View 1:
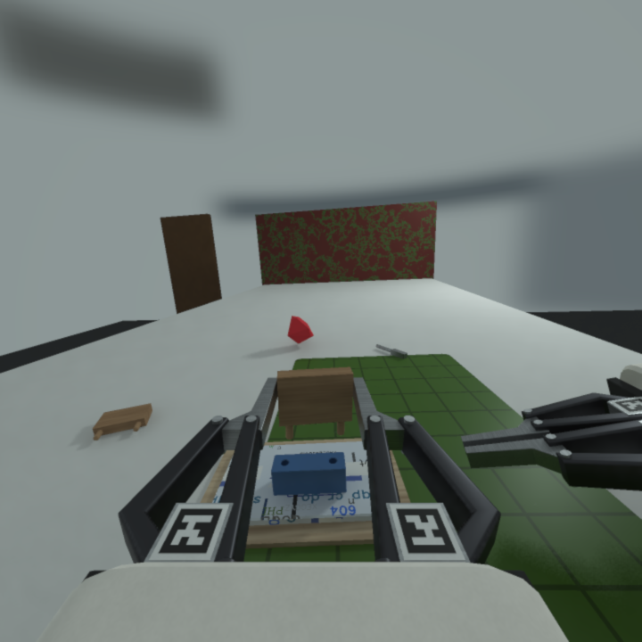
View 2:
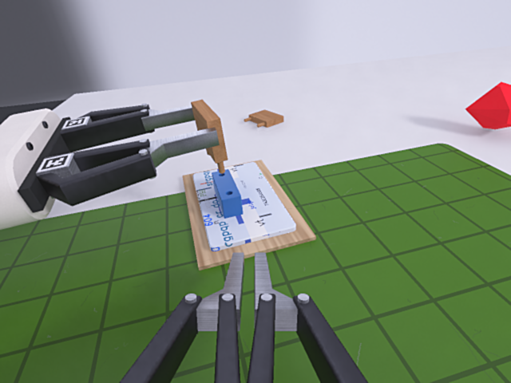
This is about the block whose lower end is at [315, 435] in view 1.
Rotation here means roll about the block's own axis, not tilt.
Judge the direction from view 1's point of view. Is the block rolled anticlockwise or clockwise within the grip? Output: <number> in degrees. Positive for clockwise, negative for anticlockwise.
-7

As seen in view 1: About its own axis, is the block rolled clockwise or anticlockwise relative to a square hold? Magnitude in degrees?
7° anticlockwise

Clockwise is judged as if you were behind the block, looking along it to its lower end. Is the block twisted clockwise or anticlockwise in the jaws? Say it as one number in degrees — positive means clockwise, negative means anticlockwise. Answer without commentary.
-7

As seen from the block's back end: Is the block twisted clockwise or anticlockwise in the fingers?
Anticlockwise
